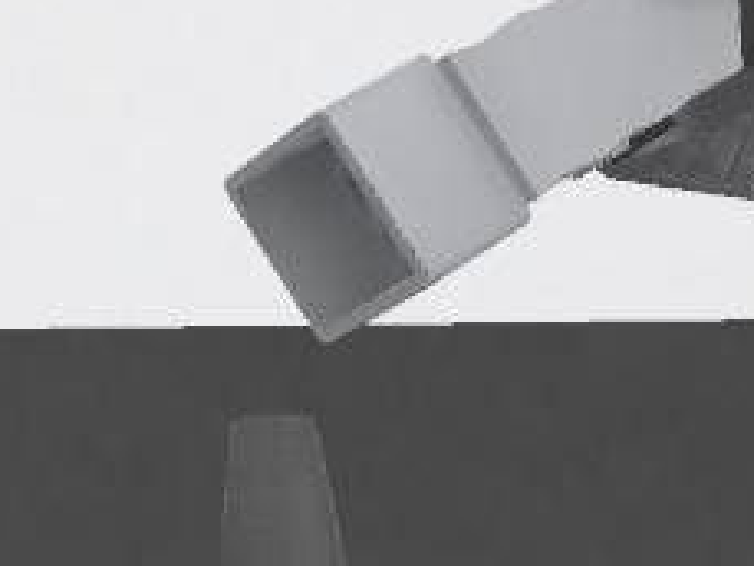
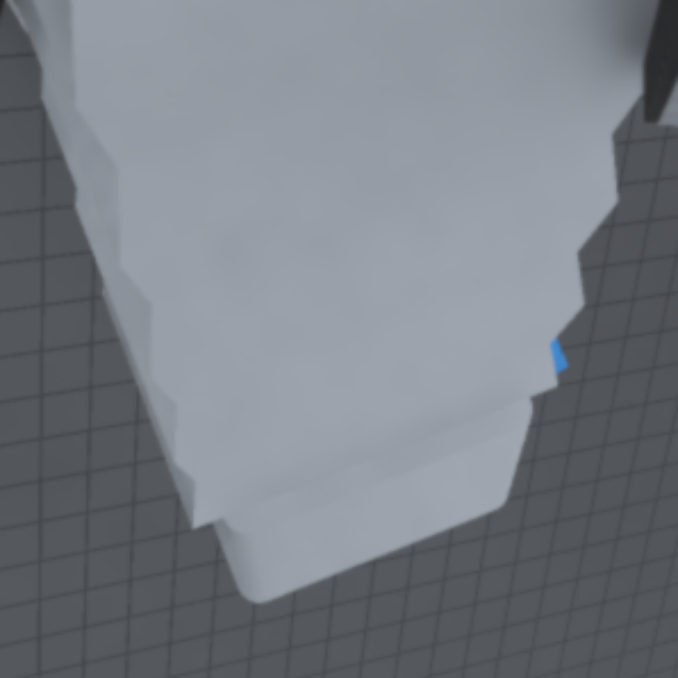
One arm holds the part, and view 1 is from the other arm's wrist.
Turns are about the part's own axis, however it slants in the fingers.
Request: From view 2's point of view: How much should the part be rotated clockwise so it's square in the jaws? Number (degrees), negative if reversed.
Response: +27

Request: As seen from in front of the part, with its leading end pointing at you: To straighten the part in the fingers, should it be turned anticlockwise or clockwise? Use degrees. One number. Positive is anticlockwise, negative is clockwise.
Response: +27

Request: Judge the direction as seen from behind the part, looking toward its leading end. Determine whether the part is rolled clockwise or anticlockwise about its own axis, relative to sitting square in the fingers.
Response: Anticlockwise

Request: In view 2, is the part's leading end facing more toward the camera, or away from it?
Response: Away
